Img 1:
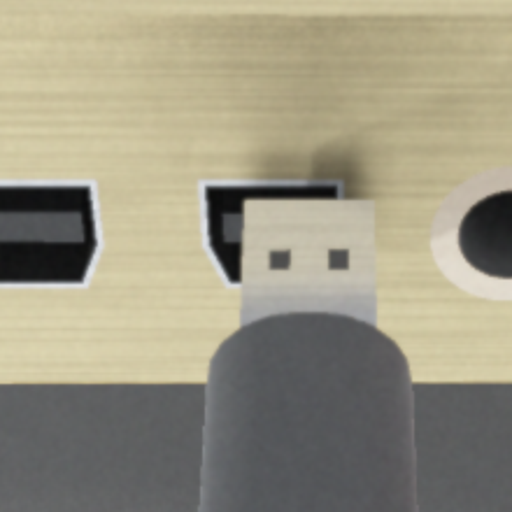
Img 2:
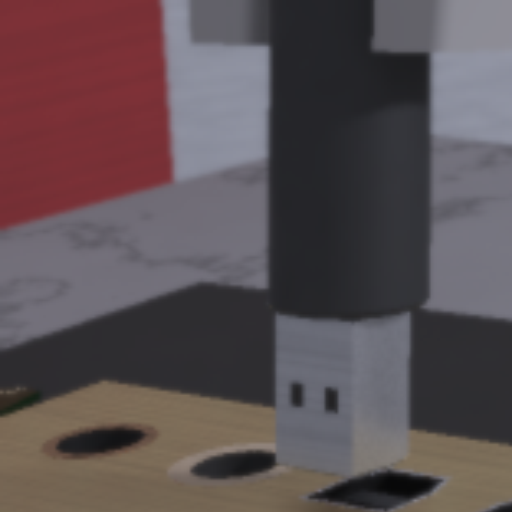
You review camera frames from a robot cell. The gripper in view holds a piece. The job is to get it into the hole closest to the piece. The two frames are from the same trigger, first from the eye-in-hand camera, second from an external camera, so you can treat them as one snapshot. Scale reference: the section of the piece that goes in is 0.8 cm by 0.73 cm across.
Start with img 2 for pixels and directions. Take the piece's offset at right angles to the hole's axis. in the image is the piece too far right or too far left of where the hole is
too far left

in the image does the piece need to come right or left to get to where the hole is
right

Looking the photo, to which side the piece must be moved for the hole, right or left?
Right

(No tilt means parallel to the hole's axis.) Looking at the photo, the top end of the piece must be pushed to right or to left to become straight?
left

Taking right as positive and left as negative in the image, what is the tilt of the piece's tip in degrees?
-3.8°

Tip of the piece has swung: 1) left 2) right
1

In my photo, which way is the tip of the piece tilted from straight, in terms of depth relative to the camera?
Toward the camera

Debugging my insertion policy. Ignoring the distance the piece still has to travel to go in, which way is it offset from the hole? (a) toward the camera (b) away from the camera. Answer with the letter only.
b

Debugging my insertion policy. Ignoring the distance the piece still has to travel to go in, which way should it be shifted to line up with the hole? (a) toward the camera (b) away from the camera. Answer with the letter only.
a
